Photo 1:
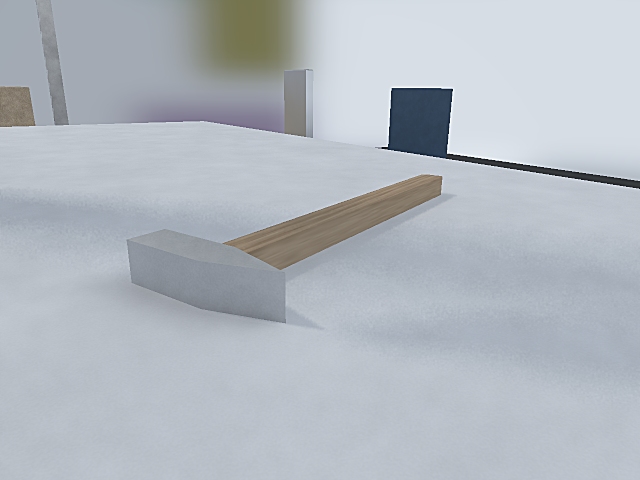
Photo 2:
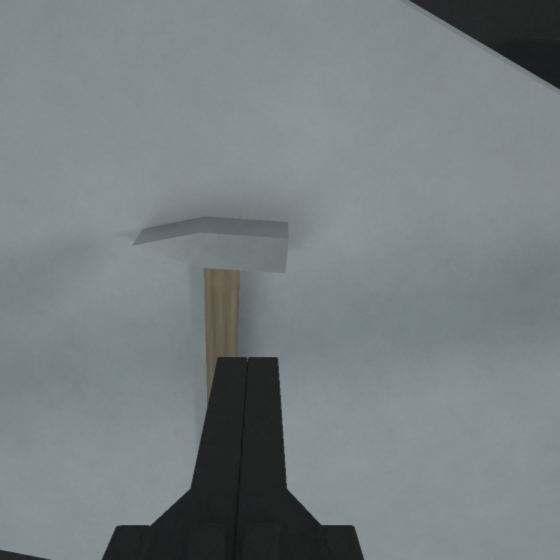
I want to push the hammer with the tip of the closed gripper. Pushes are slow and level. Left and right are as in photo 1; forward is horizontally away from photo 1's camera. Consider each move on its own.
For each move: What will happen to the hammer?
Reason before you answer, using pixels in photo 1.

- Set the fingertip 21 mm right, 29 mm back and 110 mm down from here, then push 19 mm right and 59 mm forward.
Center of mass: [235, 256]
Path: [169, 312] to [248, 256]
Looking along the push, its line passes 1 mm right of the center of mass.
That leaves almost no lever to turn it.
Answer: It slides along with almost no turn.

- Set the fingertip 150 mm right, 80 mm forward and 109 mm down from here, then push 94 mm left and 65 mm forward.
Center of mass: [235, 256]
Path: [452, 226] to [293, 199]
Looking along the push, its line passes 113 mm right of the center of mass.
Pushing on the right turns it counterclockwise.
Answer: It slides, and turns counterclockwise by about 30° (seen from above).

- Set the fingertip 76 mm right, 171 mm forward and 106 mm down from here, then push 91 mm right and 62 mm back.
Center of mass: [235, 256]
Path: [322, 187] to [467, 209]
Looking along the push, its line passes 147 mm left of the center of mass.
Pushing on the left turns it clockwise.
Answer: It slides, and turns clockwise by about 25° (seen from above).

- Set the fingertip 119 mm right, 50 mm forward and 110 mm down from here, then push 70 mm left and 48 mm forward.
Center of mass: [235, 256]
Path: [407, 244] to [278, 218]
Looking along the push, its line passes 71 mm right of the center of mass.
Pushing on the right turns it counterclockwise.
Answer: It slides, and turns counterclockwise by about 30° (seen from above).

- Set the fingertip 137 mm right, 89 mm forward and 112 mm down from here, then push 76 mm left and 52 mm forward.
Center of mass: [235, 256]
Path: [426, 228] to [301, 206]
Looking along the push, its line passes 113 mm right of the center of mass.
Pushing on the right turns it counterclockwise.
Answer: It slides, and turns counterclockwise by about 30° (seen from above).

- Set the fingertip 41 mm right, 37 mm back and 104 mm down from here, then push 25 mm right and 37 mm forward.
Center of mass: [235, 256]
Path: [222, 308] to [302, 268]
Looking along the push, its line passes 37 mm right of the center of mass.
Pushing on the right turns it counterclockwise.
Answer: It slides, and turns counterclockwise by about 30° (seen from above).

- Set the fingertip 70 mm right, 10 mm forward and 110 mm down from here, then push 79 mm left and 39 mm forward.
Center of mass: [235, 256]
Path: [310, 273] to [157, 242]
Looking along the push, its line passes 5 mm right of the center of mass.
Pushing on the right turns it counterclockwise.
Answer: It slides, and turns counterclockwise by about 55° (seen from above).
